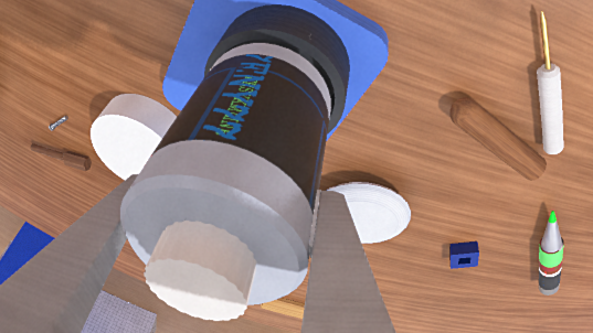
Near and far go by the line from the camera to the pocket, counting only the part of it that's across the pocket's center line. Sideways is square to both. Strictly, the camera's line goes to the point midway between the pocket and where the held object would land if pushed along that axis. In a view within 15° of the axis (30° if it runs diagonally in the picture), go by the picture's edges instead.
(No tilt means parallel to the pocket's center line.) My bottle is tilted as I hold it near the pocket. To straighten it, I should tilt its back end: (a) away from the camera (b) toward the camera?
a

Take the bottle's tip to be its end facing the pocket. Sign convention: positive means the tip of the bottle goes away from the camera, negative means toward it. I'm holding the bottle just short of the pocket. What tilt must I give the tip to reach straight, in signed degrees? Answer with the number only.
-7.6

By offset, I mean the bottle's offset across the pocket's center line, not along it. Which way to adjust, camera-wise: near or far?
Far.

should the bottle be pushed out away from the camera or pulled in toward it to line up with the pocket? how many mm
pushed out away from the camera, 2.7 mm

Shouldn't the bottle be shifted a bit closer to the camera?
No

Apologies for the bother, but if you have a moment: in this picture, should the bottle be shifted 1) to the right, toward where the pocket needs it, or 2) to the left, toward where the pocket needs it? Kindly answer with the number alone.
1
